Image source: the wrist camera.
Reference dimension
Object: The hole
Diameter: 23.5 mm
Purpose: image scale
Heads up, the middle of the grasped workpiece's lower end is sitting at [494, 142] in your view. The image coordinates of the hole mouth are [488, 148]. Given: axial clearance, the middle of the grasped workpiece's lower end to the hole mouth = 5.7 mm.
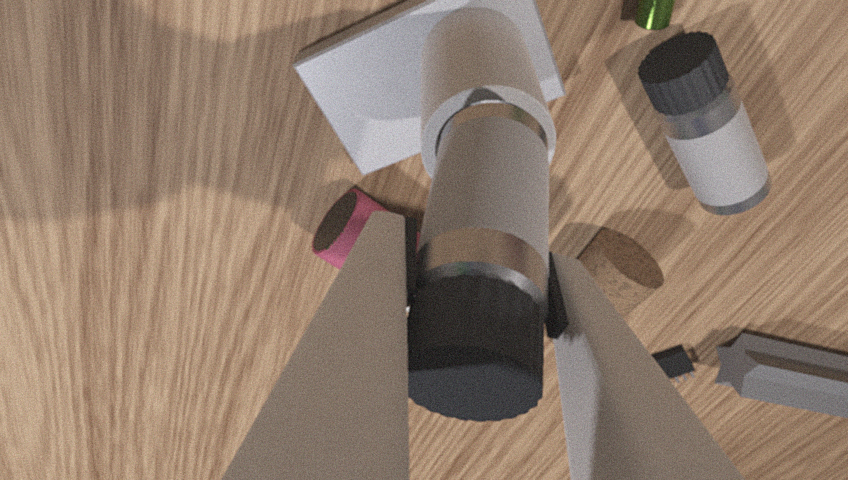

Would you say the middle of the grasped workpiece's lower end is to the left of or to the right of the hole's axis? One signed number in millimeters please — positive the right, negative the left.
1.5
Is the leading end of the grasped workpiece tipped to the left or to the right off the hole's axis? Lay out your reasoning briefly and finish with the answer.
Leading end at [494, 142]
50 mm back along its center line: [472, 345]
If it were straight, that would be at [527, 326]
The difference has a component of 58.8 px to the left
At about 6.87 px/mm, that's 58.8 / 6.87 = 8.6 mm
Its back end leans asin(8.6 / 50) = 10° that way, so its leading end points to the right
Final answer: Right
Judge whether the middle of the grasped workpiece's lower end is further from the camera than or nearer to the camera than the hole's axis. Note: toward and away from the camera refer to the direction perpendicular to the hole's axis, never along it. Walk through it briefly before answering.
Leading end at [494, 142], hole at [488, 148]
Gap along the axis ≈ 5.7 mm
Pushed straight in, it lands at [491, 128]
Its miss has a component of 19.1 px nearer to the camera
Scale that way ≈ 3.97 px/mm
Offset = 19.1 / 3.97 = 4.8 mm
Final answer: Nearer
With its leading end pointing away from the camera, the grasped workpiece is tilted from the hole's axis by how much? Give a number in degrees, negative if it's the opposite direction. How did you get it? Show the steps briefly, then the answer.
If it were straight, the grasped workpiece would be seen about 32° from end-on
It's seen about 37° from end-on
Its back end leans 37 - 32 = 5° further from the camera, so its leading end points nearer to the camera
Final answer: -5
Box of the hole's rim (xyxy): [435, 100, 541, 192]
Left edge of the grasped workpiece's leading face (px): [451, 146]
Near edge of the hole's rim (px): [479, 101]
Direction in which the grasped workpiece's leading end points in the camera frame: [0.15, -0.72, 0.68]
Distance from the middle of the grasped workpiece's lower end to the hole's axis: 5.0 mm
